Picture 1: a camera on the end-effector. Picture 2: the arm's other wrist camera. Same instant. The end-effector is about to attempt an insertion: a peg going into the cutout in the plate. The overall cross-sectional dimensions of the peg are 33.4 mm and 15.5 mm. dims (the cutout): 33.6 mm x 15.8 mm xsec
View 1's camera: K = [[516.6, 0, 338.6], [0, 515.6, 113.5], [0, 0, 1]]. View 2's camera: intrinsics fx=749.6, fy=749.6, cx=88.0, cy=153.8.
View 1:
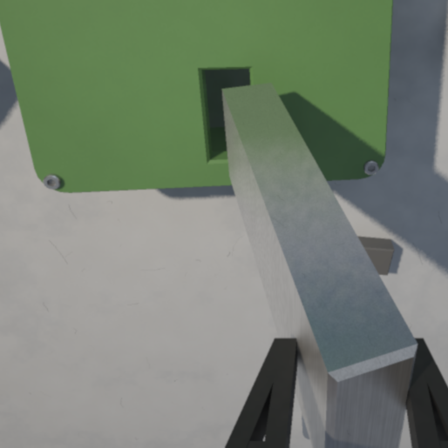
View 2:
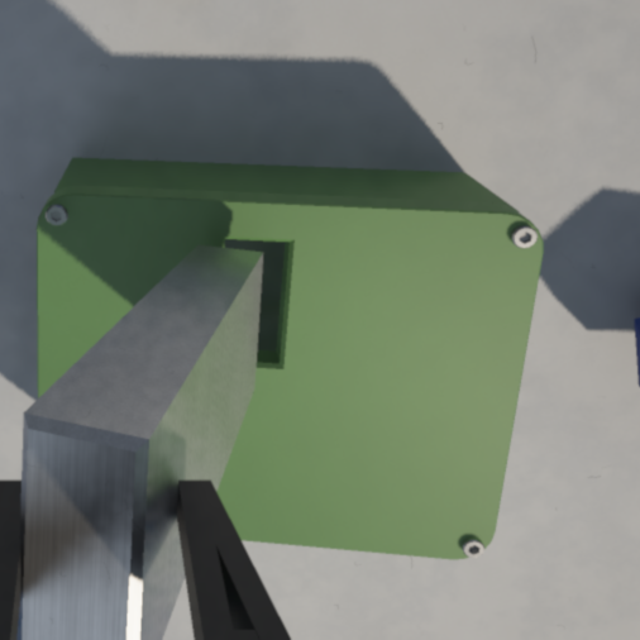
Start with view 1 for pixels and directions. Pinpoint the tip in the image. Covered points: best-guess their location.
(248, 129)
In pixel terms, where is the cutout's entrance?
(229, 116)
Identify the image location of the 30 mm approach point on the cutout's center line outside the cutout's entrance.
(220, 155)
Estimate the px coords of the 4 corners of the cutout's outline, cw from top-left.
(201, 70), (249, 69), (254, 159), (209, 161)
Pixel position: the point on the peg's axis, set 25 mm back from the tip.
(266, 172)
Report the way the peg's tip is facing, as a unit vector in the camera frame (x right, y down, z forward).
[-0.35, -0.48, 0.80]
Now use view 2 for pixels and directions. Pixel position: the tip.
(227, 314)
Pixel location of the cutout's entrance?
(253, 304)
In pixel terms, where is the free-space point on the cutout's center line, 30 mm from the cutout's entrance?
(267, 365)
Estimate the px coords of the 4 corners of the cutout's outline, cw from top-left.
(225, 240), (290, 243), (280, 365), (218, 361)
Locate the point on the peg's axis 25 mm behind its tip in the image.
(206, 349)
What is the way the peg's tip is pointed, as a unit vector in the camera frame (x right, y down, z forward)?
[0.35, -0.09, 0.93]
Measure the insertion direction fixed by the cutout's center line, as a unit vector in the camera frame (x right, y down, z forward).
[0.11, -0.25, 0.96]
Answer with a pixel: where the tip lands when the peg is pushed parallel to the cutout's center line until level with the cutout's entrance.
(224, 298)
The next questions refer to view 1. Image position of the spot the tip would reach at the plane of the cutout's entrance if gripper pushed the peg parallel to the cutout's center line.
(250, 118)
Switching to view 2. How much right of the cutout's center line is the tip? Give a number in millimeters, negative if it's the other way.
-6.7
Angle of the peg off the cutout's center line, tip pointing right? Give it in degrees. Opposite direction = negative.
12
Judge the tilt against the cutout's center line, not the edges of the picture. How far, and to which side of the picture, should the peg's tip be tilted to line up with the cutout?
12° to the left
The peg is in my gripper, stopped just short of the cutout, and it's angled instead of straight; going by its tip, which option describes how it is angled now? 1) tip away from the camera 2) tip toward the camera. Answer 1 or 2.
1
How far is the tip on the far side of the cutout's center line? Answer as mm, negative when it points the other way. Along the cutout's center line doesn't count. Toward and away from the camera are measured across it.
-2.6
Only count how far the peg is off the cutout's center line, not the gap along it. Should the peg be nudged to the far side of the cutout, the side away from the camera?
Yes
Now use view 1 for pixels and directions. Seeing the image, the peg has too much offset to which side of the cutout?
The right
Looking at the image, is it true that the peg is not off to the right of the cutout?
No
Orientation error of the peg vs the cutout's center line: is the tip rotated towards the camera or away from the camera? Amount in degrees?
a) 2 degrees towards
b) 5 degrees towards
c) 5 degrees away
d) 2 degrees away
b
